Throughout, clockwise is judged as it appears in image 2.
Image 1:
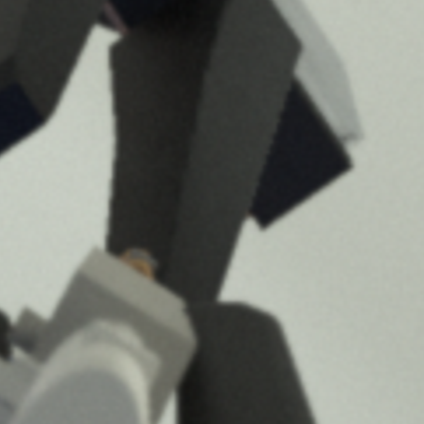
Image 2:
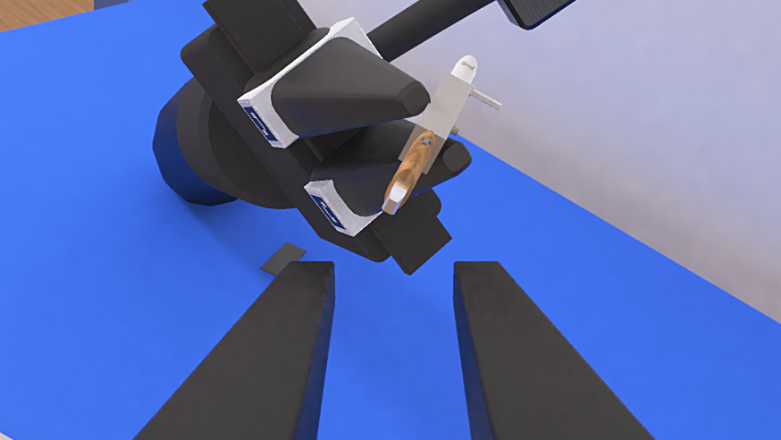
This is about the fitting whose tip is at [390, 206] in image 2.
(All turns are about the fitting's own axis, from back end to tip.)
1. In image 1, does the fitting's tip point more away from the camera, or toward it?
away
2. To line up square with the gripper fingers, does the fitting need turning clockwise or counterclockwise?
clockwise
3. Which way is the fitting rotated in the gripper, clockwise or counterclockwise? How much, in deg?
counterclockwise, 29.5°
